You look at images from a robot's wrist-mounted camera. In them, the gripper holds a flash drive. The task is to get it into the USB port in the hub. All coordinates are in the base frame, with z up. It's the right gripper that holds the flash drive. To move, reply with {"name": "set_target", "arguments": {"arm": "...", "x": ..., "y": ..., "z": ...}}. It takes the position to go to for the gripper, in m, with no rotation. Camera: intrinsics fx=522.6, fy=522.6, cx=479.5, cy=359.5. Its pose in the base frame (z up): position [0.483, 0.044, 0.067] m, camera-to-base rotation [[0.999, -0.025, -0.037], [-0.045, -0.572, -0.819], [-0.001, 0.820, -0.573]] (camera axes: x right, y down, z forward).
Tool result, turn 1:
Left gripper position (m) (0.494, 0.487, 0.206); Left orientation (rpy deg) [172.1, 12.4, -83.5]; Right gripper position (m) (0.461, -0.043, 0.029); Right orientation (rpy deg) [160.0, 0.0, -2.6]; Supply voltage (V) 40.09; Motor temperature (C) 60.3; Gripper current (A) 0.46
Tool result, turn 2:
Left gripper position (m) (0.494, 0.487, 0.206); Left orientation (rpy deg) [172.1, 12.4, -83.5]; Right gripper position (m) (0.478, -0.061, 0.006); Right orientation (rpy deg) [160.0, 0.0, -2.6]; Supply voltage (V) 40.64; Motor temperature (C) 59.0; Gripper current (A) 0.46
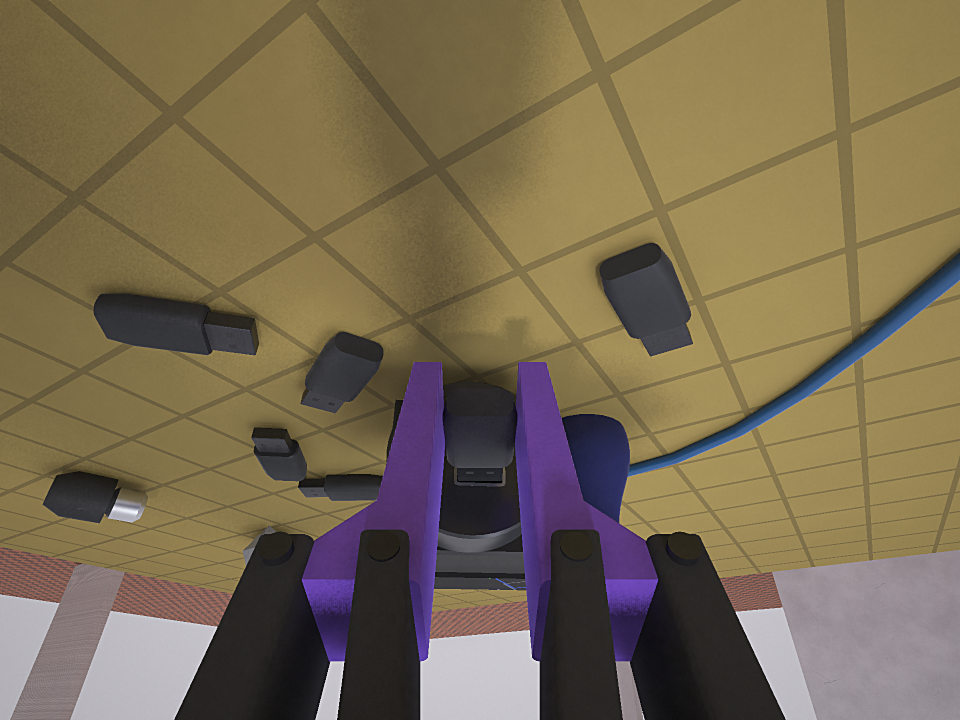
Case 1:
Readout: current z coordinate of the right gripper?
0.006 m
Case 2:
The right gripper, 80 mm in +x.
{"name": "set_target", "arguments": {"arm": "right", "x": 0.558, "y": -0.061, "z": 0.006}}
